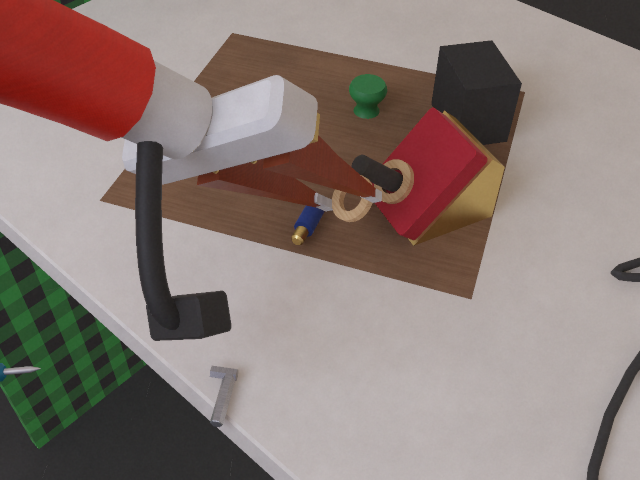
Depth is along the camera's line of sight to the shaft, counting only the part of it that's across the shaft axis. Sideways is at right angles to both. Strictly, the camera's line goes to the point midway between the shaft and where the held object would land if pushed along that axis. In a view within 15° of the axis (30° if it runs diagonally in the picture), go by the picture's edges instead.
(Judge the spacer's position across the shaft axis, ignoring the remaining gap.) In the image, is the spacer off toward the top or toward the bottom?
Bottom
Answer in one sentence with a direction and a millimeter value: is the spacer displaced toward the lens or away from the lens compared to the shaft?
It is displaced 13.2 mm toward the lens.
